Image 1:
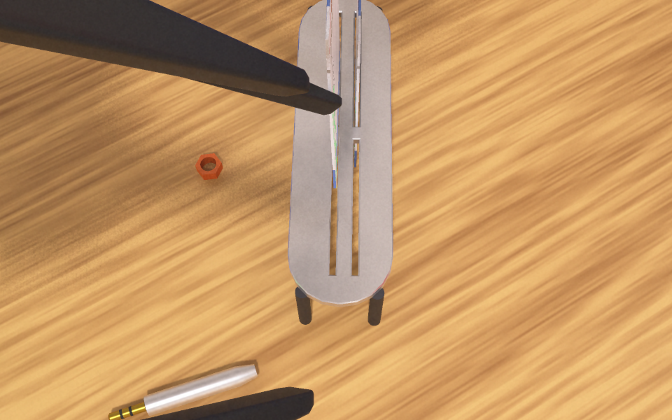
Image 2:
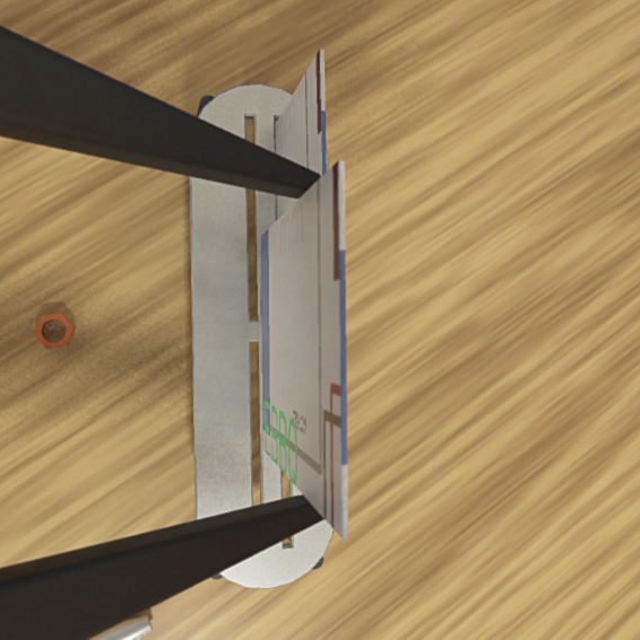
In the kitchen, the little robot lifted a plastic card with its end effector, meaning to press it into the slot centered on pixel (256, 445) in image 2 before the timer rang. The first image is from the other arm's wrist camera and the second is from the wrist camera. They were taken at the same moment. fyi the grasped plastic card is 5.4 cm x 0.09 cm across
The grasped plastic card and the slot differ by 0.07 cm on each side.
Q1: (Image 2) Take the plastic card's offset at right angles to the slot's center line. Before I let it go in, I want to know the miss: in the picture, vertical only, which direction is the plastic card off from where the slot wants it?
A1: Up

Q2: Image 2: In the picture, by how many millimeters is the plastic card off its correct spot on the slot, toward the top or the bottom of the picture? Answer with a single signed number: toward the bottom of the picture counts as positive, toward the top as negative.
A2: -27.5 mm

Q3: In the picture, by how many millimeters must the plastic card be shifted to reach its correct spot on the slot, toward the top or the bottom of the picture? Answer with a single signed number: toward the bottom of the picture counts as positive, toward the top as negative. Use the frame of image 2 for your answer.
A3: +27.5 mm
